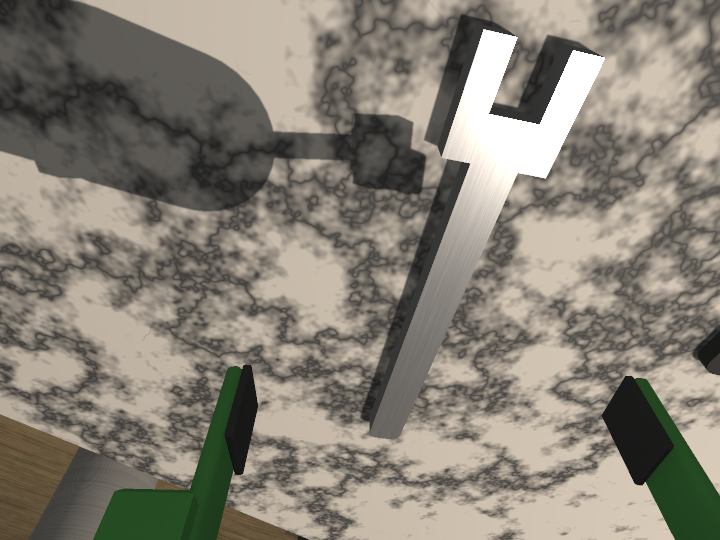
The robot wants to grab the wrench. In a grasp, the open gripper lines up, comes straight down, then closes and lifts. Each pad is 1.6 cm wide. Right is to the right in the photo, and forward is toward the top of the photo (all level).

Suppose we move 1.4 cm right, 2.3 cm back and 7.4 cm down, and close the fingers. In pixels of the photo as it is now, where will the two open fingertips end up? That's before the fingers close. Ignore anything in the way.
[330, 276] and [549, 283]

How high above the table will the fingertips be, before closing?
1.6 cm

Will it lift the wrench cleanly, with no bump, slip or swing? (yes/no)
no

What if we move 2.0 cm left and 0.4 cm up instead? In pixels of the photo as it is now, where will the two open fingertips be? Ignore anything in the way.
[172, 396] and [538, 406]

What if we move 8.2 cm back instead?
[287, 528] and [536, 534]
